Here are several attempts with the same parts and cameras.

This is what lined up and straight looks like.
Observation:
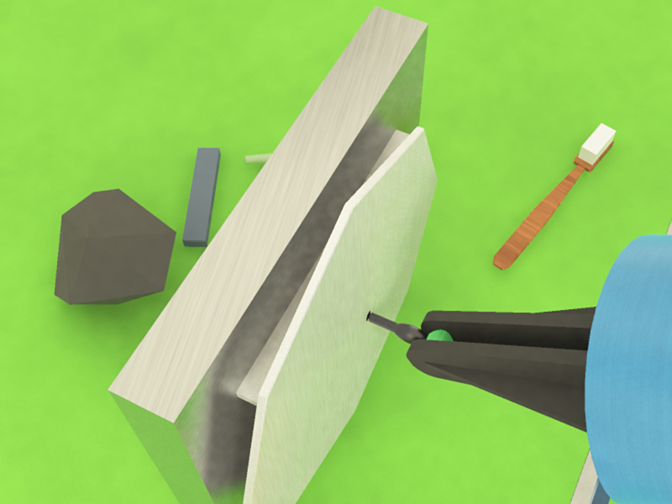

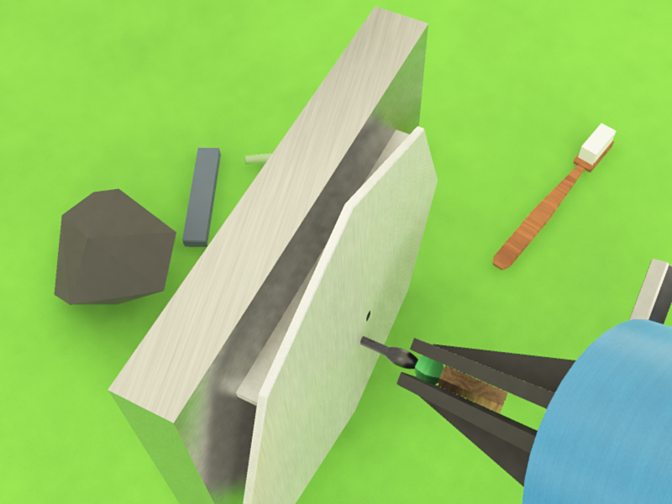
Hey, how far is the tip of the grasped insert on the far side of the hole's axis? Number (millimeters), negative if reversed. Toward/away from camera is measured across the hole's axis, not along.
5.6
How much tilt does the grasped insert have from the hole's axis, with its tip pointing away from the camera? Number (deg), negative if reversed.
0
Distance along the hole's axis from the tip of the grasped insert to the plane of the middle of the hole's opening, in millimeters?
0.3 mm

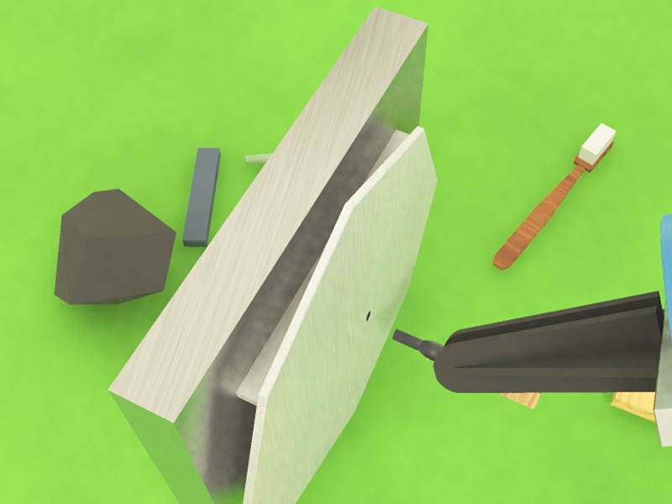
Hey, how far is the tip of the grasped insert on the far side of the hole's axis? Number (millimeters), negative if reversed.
5.4
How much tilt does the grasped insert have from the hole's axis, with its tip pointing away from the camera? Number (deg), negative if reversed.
0
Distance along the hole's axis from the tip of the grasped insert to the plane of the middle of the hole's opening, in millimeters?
11.1 mm

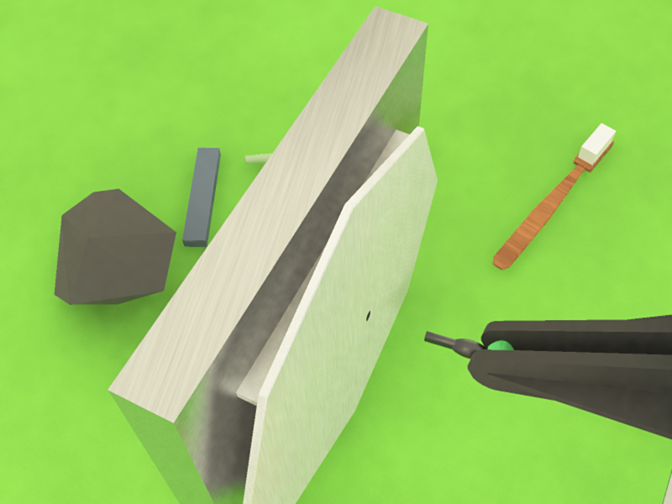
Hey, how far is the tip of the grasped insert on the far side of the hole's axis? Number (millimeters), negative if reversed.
-0.5
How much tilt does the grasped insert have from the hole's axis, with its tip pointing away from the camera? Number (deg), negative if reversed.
-2
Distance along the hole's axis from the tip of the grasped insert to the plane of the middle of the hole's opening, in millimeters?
23.2 mm

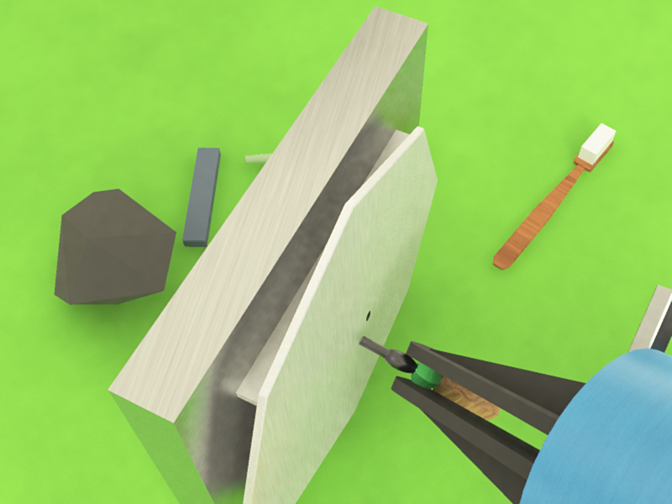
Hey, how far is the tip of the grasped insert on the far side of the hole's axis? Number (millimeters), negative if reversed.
-5.7
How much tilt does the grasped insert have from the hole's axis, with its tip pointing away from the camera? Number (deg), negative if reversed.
-20
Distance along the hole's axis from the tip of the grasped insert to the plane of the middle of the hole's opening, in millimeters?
2.2 mm

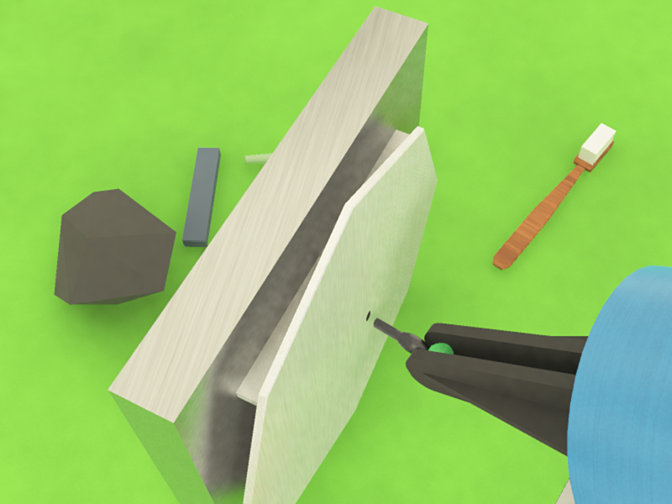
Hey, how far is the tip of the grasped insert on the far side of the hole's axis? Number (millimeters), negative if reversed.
-0.6
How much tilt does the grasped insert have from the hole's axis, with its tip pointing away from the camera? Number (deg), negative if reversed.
4
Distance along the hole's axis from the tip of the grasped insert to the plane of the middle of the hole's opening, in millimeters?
3.6 mm

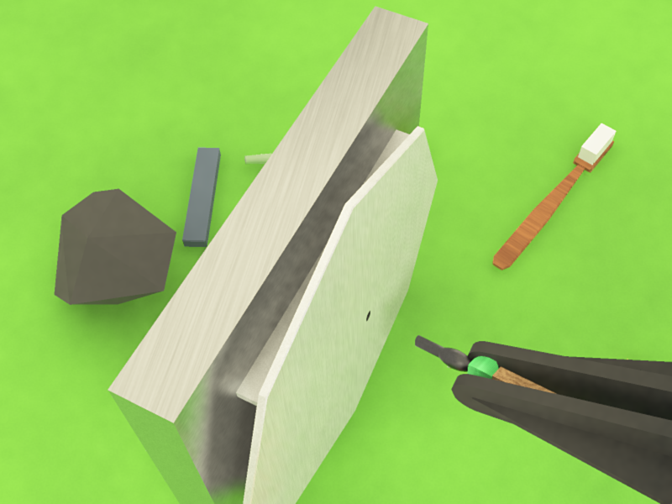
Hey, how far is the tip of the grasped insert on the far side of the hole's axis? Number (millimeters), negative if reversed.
-0.6
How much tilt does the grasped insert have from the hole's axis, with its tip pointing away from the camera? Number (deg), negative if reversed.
16
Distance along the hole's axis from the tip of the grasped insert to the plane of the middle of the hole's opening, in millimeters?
20.9 mm

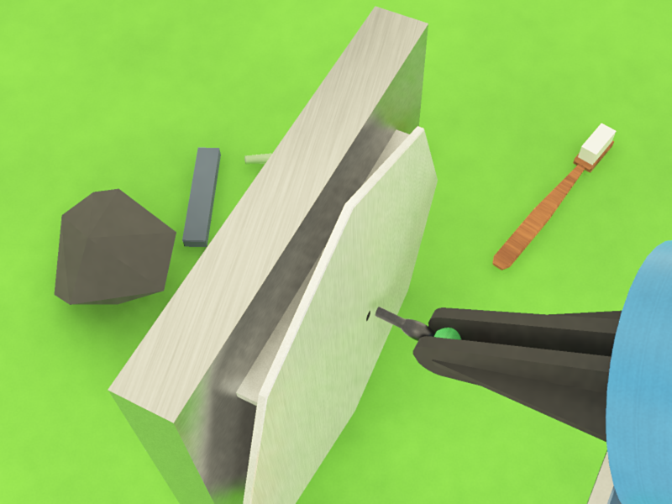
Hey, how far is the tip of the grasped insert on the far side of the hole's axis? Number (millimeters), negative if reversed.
-7.4
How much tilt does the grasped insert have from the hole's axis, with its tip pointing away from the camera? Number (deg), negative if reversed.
-2
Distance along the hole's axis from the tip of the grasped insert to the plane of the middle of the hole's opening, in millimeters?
3.8 mm
